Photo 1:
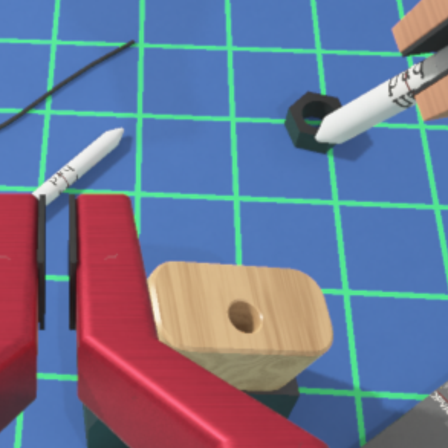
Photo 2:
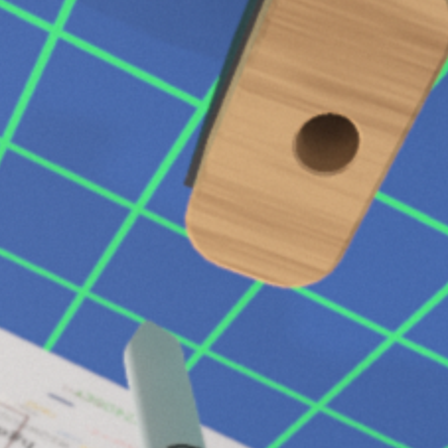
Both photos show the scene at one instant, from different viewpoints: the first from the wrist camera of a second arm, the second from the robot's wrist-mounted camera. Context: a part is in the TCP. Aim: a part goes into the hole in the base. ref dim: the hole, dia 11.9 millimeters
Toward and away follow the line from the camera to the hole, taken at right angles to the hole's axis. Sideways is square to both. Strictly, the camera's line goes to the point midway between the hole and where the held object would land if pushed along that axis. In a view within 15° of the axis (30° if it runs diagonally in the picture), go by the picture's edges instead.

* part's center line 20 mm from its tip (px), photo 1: (363, 113)
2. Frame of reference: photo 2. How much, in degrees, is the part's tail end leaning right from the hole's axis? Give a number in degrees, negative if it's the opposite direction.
16
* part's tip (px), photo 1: (319, 138)
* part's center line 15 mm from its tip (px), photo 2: (158, 382)
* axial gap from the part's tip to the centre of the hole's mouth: 72.0 mm
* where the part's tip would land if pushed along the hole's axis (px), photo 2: (206, 134)
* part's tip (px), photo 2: (147, 326)
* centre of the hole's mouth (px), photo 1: (245, 316)
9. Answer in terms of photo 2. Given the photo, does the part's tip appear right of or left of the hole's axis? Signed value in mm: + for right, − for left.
-23.0
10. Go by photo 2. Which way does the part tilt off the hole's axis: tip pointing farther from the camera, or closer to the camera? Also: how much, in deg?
1° farther
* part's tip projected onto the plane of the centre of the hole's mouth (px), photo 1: (216, 257)
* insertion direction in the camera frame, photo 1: [-0.28, 0.56, 0.78]
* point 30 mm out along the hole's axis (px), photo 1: (287, 275)
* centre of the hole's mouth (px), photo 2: (327, 144)
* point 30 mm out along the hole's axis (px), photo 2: (317, 216)
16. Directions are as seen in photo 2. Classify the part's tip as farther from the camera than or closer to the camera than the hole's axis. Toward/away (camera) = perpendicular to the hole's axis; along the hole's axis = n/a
farther
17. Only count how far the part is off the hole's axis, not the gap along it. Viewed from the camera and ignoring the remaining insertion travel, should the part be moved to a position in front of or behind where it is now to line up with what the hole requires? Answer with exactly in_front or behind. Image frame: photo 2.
in_front
